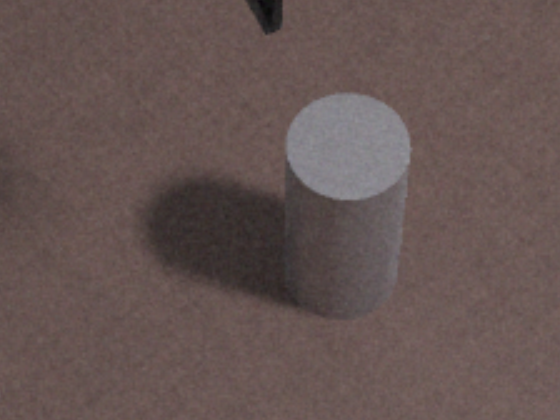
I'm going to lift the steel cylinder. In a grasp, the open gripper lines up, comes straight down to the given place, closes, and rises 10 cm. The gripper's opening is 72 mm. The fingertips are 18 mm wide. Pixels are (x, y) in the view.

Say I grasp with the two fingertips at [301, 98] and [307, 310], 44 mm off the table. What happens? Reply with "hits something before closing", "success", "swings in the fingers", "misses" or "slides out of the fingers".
success
